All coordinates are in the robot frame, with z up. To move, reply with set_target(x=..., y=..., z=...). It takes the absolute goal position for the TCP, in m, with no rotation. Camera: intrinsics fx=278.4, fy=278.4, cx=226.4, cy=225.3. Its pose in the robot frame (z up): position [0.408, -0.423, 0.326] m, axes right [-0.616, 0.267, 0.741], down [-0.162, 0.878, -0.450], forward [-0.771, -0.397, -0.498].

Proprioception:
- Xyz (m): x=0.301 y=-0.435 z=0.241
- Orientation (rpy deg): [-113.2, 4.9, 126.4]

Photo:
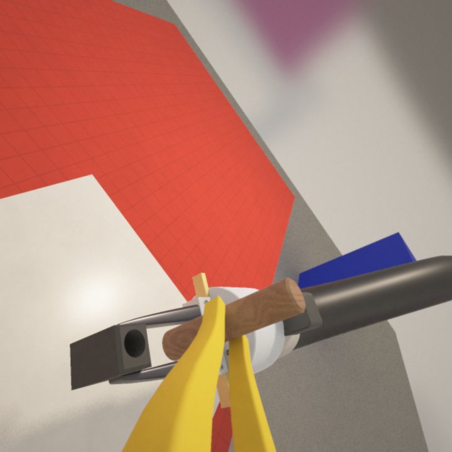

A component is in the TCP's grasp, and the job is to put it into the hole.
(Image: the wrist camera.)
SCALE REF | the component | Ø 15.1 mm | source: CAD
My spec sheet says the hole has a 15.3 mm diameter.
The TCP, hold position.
set_target(x=0.301, y=-0.435, z=0.241)
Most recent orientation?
[-113.2, 4.9, 126.4]
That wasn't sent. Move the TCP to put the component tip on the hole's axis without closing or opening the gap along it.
set_target(x=0.299, y=-0.443, z=0.241)
